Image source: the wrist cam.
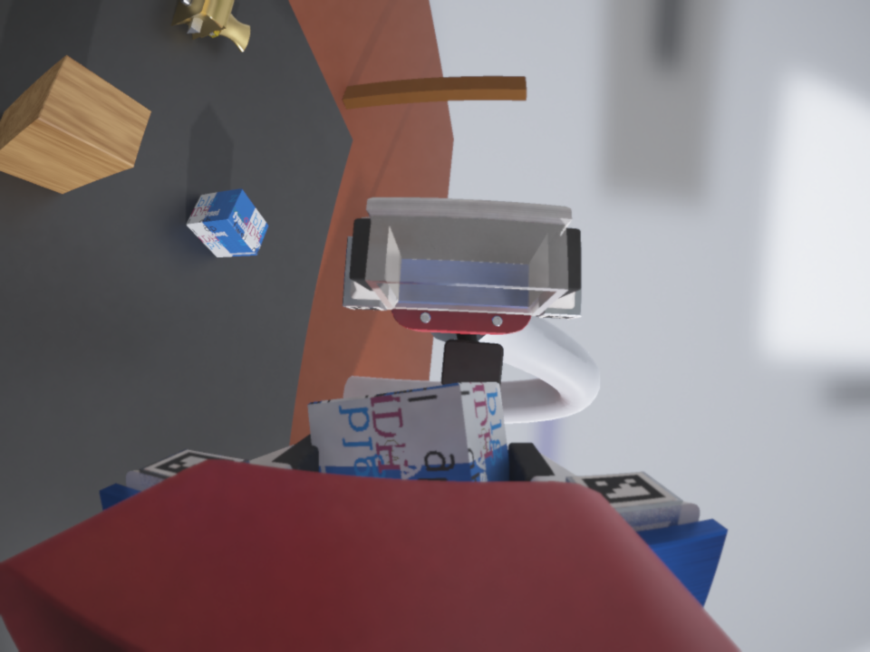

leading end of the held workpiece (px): [404, 393]
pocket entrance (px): [465, 299]
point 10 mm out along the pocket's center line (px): [463, 331]
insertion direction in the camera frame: [0.05, -0.99, 0.14]
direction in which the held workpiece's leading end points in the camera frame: [-0.12, -0.98, 0.18]
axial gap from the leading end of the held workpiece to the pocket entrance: 30.0 mm
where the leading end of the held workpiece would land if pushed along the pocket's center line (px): [410, 287]
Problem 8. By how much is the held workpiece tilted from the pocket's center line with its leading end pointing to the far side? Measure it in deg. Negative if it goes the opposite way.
3
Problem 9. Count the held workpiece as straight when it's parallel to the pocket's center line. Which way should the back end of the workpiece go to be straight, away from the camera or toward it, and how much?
Away from the camera, 3 degrees.
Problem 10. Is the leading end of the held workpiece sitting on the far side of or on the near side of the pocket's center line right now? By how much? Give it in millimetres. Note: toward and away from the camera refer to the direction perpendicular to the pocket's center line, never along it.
12.4 mm to the near side
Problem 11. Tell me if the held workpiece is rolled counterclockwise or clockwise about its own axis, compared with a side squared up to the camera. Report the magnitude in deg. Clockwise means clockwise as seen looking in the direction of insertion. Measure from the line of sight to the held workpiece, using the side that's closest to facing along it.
31 deg counterclockwise
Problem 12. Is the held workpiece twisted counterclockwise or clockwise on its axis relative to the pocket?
counterclockwise
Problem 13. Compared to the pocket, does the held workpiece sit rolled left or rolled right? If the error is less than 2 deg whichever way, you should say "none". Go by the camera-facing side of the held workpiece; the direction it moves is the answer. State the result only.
left
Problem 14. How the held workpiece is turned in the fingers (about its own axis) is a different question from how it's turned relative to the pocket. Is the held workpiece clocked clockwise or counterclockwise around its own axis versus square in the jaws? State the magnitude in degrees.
24 deg counterclockwise
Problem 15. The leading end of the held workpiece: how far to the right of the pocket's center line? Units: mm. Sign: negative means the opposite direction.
-16.6
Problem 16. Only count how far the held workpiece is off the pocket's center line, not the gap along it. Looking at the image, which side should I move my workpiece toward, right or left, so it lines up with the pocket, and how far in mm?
Right, 16.6 mm
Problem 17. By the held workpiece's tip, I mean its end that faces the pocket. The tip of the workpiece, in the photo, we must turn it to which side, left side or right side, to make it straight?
right
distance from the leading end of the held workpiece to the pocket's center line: 20.7 mm
